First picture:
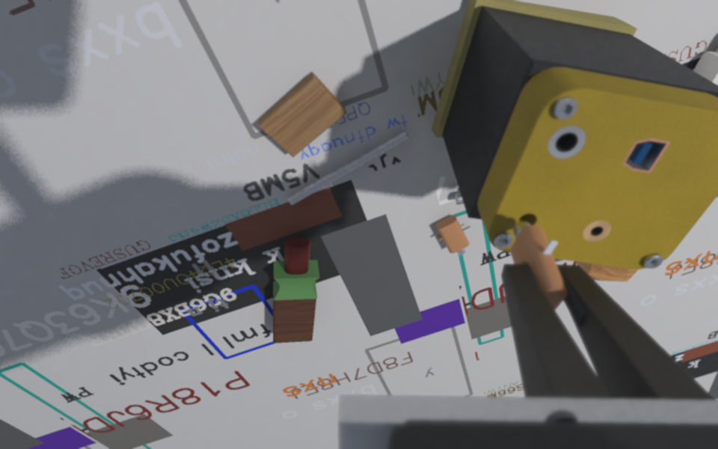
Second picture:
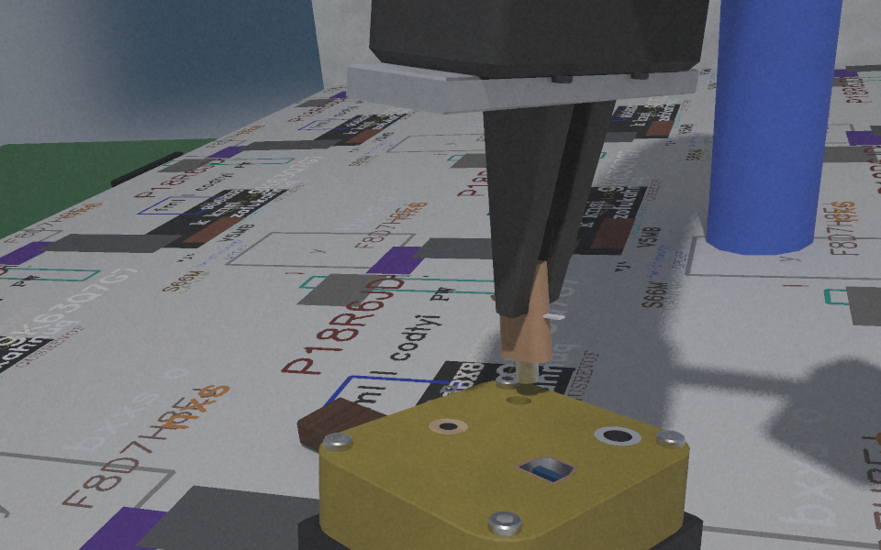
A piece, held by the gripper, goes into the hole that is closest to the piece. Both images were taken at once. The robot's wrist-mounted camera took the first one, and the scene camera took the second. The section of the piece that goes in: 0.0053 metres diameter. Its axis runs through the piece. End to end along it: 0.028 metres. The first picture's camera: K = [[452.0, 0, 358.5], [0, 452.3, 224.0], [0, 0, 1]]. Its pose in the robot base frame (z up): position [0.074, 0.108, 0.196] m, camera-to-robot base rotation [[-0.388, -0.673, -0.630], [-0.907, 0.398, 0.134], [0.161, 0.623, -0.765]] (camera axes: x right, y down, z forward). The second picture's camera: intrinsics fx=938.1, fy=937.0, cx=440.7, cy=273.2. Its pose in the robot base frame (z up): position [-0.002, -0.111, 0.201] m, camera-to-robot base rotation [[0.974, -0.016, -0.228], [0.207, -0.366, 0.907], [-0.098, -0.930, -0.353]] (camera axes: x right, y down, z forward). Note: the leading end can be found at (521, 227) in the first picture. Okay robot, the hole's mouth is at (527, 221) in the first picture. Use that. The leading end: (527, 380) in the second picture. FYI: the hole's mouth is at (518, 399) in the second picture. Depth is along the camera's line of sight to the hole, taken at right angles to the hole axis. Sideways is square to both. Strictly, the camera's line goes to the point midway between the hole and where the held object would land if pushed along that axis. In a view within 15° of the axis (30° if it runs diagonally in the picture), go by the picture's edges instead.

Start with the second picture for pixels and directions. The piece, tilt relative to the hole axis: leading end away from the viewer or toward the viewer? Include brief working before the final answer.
If it were straight, the piece would be seen about 70° from end-on
It's seen about 73° from end-on
Its rear end leans 73 - 70 = 3° away from the viewer, so its leading end points toward the viewer
Final answer: toward
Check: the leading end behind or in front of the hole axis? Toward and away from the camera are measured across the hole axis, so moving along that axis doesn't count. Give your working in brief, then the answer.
The second picture: leading end at (527, 380), hole at (518, 399)
The first picture: leading end at (521, 227), hole at (527, 221)
Let g be the gap along the axis, d the offset away from the second picture's camera, and s the offset to the right in the second picture
s ≈ 1.9 mm
In the second picture it looks 4.5 mm out along the axis: 0.93 g + 0.37 d = 4.5
In the first picture it looks -2.3 mm across the axis (right is positive): -1.0 d + 0.03 s = -2.3
Solving: g = 3.9 mm, d = 2.4 mm
Final answer: behind
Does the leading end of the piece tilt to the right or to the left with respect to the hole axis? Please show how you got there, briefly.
Leading end at (527, 380)
10 mm back along its center line: (525, 339)
If it were straight, that would be at (529, 339)
The difference has a component of 4.1 px to the left
At about 4.36 px/mm, that's 4.1 / 4.36 = 0.9 mm
Its rear end leans asin(0.9 / 10) = 5° that way, so its leading end points to the right
Final answer: right
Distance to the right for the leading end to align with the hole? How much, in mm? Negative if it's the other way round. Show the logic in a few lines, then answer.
Leading end at (527, 380), hole at (518, 399)
Gap along the axis ≈ 3.9 mm
Pushed straight in, it lands at (527, 396)
Its miss has a component of 8.2 px to the right
Scale that way ≈ 4.32 px/mm
Offset = 8.2 / 4.32 = 1.9 mm
Final answer: -1.9
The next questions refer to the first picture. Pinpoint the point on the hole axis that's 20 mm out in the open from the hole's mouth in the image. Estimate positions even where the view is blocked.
(548, 264)
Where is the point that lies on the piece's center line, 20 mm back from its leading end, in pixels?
(539, 279)
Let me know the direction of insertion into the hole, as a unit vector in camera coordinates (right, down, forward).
[0.01, -0.61, 0.79]
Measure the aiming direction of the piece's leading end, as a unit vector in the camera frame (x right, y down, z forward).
[0.01, -0.69, 0.72]
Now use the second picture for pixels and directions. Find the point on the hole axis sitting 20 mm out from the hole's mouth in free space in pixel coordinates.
(522, 317)
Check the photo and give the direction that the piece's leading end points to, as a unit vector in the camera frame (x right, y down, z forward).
[0.07, 0.98, 0.17]
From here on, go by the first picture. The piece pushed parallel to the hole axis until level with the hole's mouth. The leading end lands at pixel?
(517, 219)
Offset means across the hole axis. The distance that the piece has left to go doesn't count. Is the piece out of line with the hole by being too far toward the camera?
Yes
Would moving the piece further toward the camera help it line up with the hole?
No
